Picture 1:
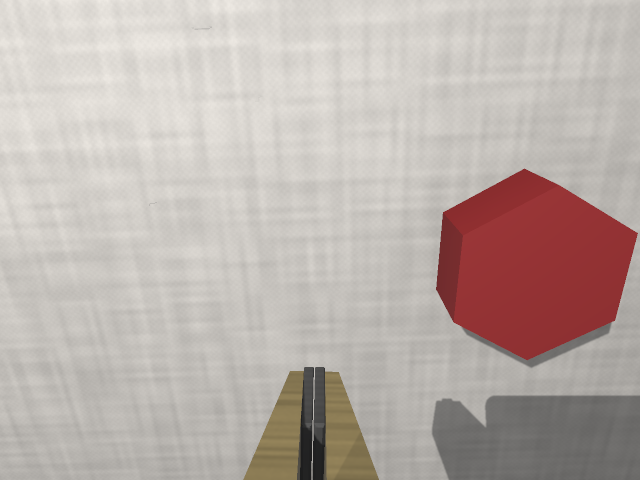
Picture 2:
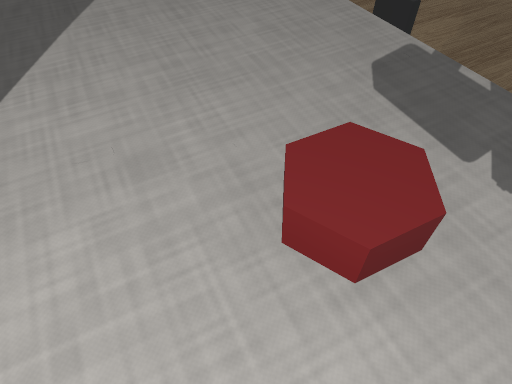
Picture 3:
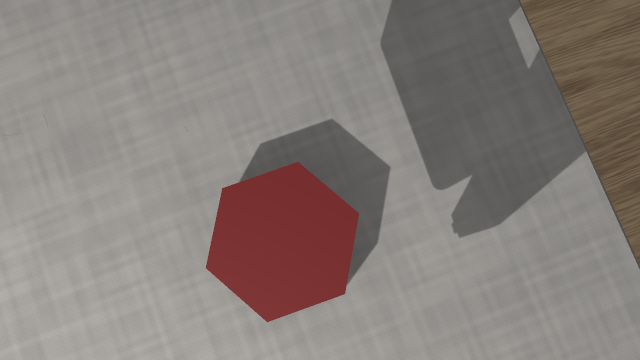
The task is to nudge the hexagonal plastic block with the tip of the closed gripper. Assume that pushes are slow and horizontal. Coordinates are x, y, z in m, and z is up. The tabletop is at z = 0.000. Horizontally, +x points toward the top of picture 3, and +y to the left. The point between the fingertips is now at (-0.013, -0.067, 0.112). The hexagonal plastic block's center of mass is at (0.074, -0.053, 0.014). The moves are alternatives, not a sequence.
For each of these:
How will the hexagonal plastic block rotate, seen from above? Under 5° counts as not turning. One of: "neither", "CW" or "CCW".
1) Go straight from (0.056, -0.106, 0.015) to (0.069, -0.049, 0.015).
CW
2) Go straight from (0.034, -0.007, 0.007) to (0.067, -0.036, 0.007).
CW
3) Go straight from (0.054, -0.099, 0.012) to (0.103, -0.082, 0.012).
CCW
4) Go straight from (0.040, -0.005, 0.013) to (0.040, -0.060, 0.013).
CCW
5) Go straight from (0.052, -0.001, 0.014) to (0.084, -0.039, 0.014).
CW
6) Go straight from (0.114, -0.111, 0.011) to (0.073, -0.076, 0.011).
CW
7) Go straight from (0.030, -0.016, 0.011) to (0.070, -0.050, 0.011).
neither
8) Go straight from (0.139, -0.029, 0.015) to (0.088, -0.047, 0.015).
neither
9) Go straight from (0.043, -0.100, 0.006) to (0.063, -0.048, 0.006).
CW
